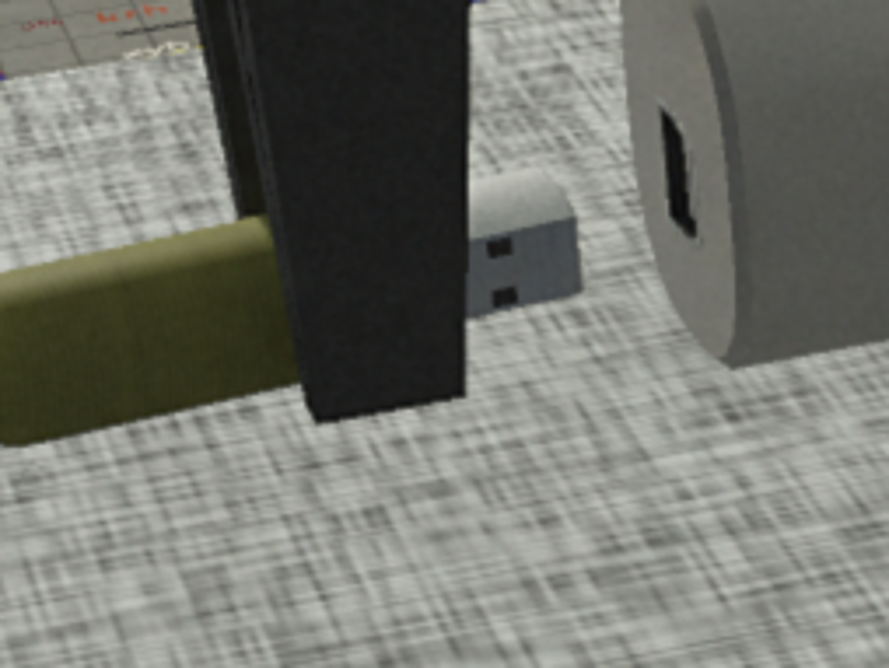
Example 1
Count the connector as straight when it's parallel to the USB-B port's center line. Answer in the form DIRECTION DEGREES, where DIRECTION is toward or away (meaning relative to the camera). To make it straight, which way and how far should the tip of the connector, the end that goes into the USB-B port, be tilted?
toward 5.2
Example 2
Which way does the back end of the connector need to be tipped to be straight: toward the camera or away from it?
The back end needs to be tipped away from the camera.
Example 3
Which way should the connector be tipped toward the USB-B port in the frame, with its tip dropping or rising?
dropping
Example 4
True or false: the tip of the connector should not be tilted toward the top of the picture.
True
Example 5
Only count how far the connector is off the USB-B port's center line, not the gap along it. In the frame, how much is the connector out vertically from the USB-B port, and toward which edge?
3 mm, toward the bottom edge
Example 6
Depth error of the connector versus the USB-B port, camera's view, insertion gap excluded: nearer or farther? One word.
nearer
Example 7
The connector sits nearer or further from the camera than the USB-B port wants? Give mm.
Nearer, 4 mm.
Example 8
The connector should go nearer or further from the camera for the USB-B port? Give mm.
Further, 4 mm.
